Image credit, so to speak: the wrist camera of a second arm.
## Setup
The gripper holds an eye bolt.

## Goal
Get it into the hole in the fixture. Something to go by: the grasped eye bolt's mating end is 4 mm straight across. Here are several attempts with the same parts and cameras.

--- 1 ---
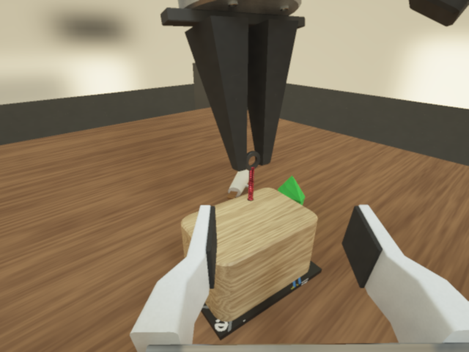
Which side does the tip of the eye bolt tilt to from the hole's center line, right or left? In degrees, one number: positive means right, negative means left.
0.0
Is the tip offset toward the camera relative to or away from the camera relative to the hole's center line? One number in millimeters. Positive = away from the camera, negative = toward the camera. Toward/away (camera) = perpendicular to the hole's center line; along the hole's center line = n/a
0.0
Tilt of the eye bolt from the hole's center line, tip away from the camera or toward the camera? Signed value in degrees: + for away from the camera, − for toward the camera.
0.0

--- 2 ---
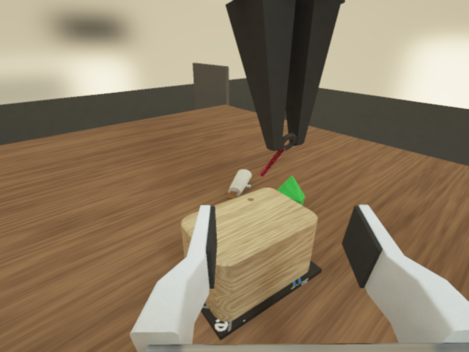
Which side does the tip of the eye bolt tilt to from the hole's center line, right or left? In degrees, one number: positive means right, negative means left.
-32.7
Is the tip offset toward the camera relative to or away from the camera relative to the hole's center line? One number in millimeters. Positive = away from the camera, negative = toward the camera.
5.1
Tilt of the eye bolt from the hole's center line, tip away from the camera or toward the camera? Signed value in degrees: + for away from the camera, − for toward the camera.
0.3
